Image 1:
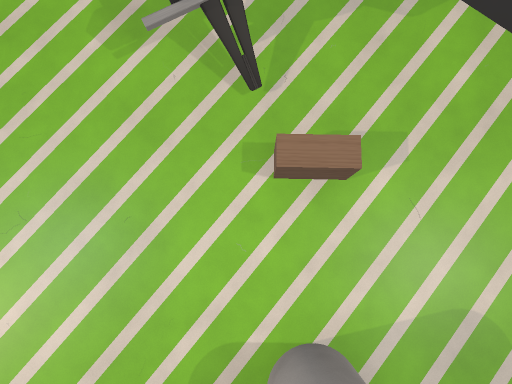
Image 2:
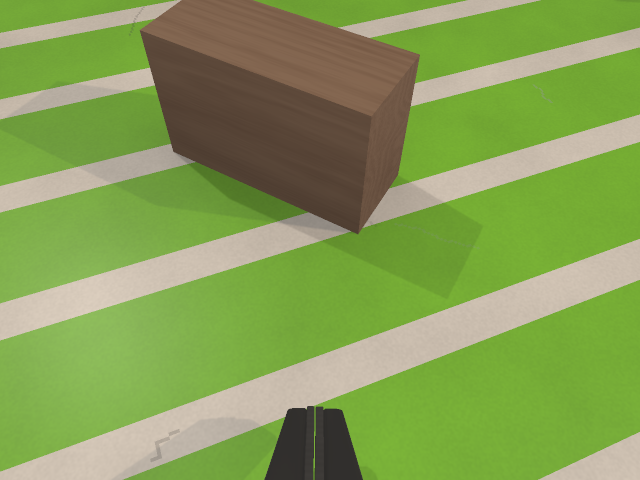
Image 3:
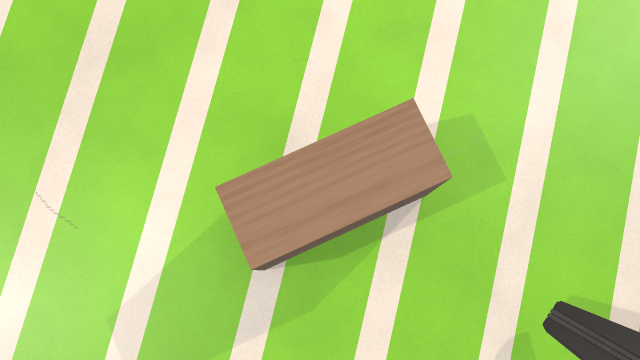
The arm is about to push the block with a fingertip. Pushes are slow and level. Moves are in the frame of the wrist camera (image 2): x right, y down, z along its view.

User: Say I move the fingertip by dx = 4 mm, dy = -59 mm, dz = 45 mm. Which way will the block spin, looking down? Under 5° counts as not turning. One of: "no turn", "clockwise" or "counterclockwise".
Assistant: counterclockwise

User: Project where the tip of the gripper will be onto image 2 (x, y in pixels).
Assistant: (330, 145)

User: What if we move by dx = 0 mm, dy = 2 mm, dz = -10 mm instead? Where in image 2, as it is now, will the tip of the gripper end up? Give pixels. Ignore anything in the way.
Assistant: (314, 452)
